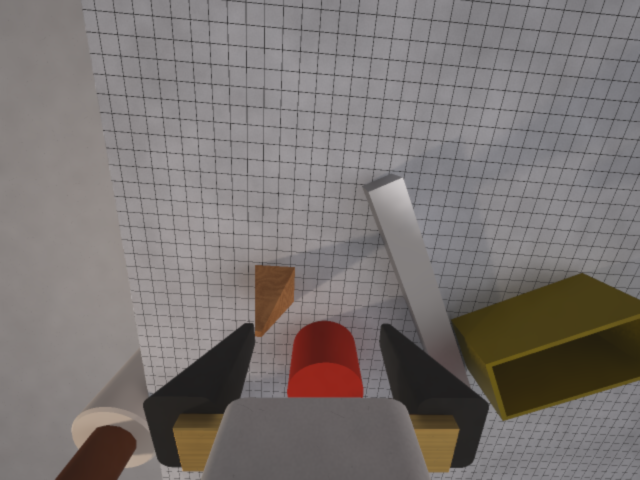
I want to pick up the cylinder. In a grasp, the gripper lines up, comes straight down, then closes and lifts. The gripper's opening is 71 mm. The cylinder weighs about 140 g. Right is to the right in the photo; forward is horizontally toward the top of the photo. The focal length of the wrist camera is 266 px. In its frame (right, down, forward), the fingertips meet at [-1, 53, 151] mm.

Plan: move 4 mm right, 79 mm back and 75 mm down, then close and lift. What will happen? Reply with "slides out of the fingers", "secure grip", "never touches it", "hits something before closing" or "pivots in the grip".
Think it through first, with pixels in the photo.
Open fingertips: [283, 351] and [360, 352]
Their height above the table: 17 mm
Way in: clear.
The fingers overlap it by 36 mm from their tips.
Width at the pads: 61 mm
Once gripped, the pads press on it head-on.
Weight: about 140 g
Center of mass: [324, 367], 9 mm horizontally from the middle of where it's gripped
The pads can hold that.
Answer: secure grip

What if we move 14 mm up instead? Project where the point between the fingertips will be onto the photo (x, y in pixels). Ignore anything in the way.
[317, 350]

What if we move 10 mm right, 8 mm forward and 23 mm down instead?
[332, 299]

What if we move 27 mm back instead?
[317, 371]

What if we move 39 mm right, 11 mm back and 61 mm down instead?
[366, 294]

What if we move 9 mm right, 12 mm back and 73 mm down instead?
[328, 288]

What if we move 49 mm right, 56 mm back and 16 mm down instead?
[388, 385]

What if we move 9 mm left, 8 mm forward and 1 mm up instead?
[300, 322]

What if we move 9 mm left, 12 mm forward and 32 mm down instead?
[303, 287]
